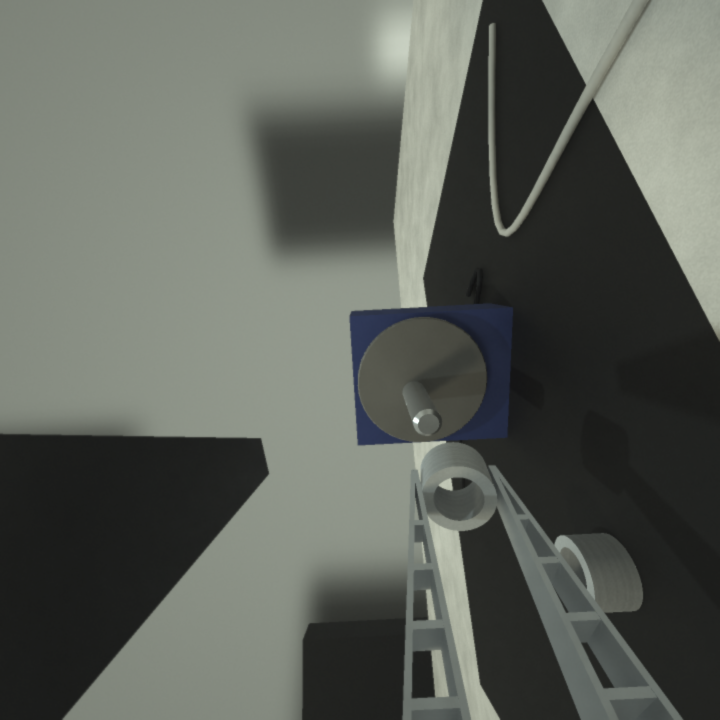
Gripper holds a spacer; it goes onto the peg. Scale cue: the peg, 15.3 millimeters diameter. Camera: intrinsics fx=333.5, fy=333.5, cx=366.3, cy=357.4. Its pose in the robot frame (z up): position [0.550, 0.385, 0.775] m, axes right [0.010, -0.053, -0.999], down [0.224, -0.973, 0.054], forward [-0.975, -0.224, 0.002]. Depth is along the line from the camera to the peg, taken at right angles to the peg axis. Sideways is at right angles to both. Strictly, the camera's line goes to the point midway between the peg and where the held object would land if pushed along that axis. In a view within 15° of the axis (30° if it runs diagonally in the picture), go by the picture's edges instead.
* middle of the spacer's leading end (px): (452, 471)
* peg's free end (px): (428, 424)
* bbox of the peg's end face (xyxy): [417, 414, 439, 434]
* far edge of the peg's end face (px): (432, 433)
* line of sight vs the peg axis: 26 deg
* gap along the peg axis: 36.6 mm
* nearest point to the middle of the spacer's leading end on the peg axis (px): (445, 460)
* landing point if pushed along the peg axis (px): (434, 432)
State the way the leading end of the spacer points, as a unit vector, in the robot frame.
[-0.99, 0.01, -0.14]
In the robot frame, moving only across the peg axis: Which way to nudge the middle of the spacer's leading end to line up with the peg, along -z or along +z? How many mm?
3.2 mm +z
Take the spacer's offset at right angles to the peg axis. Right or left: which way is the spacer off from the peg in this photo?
It's off to the right.
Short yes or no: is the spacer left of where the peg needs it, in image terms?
No
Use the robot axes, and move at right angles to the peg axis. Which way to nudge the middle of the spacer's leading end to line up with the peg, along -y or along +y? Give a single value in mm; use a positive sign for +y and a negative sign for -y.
5.0
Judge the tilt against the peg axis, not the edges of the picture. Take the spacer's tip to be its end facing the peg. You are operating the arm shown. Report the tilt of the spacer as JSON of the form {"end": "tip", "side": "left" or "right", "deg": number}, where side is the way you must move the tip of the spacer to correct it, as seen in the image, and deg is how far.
{"end": "tip", "side": "left", "deg": 8}
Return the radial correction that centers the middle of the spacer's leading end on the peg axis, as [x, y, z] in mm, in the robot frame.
[0.0, 5.0, 3.2]
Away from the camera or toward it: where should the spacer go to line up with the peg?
Toward it
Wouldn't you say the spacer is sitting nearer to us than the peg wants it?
No
